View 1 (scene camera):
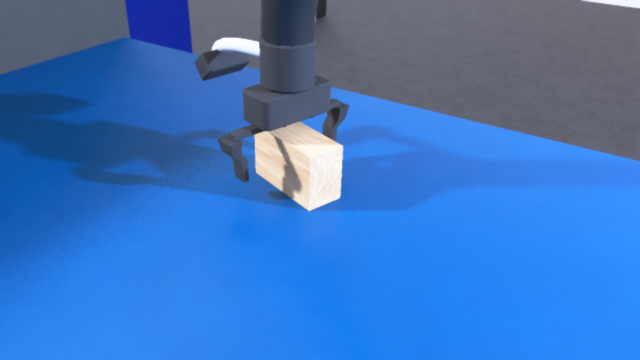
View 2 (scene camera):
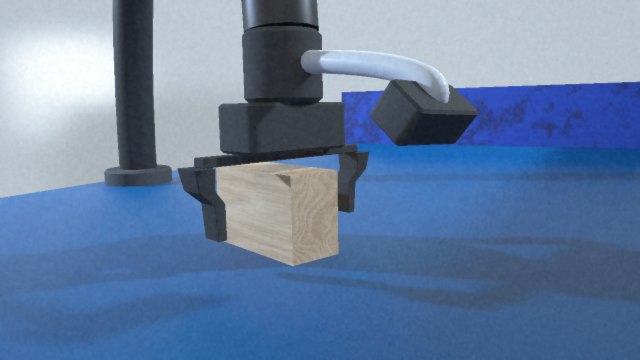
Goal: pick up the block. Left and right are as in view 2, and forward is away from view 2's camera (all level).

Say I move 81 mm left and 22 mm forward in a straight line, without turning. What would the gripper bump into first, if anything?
The block
